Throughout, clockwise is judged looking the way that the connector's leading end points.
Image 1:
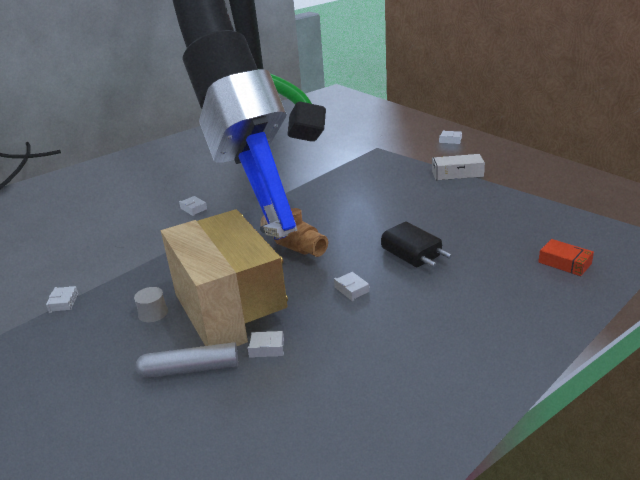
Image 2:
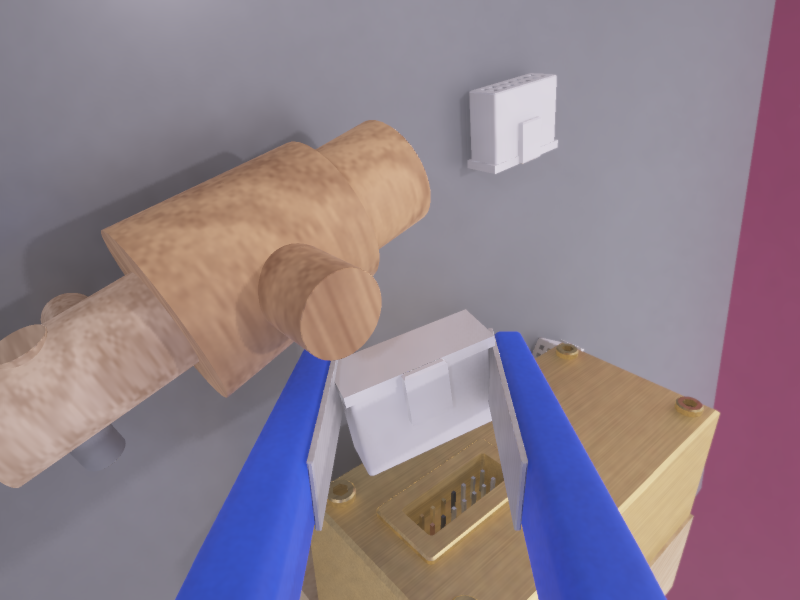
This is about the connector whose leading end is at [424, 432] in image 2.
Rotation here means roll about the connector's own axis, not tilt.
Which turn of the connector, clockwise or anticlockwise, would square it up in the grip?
clockwise
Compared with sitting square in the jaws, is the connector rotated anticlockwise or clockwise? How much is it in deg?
25.3 deg anticlockwise
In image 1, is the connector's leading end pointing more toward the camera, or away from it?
toward
